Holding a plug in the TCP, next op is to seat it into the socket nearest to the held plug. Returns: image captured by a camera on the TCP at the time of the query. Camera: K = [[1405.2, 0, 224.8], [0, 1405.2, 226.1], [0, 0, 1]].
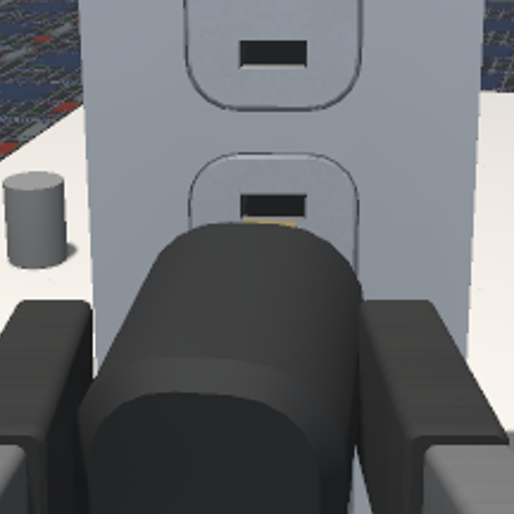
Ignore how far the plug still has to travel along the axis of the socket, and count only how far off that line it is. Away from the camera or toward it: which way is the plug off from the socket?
toward
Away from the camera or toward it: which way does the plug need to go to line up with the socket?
away
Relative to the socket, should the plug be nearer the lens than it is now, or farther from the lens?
Farther
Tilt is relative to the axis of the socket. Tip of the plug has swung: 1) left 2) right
2
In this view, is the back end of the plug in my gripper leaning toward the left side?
Yes
